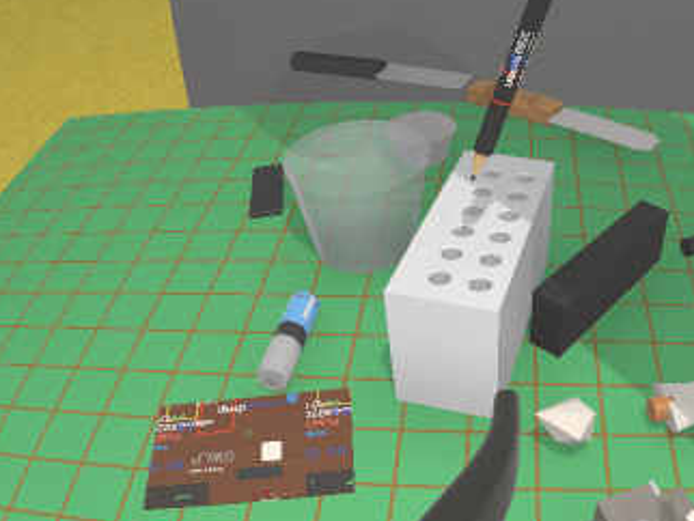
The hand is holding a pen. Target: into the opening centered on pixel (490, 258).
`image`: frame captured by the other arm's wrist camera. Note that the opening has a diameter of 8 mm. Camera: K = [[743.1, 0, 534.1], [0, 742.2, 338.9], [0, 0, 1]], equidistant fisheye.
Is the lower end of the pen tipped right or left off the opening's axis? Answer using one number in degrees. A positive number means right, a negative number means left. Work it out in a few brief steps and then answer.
Lower end at [471, 181]
50 mm back along its center line: [517, 59]
If it were straight, that would be at [472, 53]
The difference has a component of 45.0 px right
At about 3.06 px/mm, that's 45.0 / 3.06 = 14.7 mm
Its top leans asin(14.7 / 50) = 17° that way, so its lower end points left
Answer: -17
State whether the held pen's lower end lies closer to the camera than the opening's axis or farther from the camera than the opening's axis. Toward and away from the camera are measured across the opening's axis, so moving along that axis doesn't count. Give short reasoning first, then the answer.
Lower end at [471, 181], opening at [490, 258]
Gap along the axis ≈ 31.7 mm
Pushed straight in, it lands at [472, 251]
Its miss has a component of 7.6 px farther from the camera
Scale that way ≈ 1.57 px/mm
Offset = 7.6 / 1.57 = 4.8 mm
Answer: farther
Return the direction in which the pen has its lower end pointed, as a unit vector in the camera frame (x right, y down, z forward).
[-0.34, 0.69, 0.63]
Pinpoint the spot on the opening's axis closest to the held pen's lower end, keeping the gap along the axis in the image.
[491, 188]
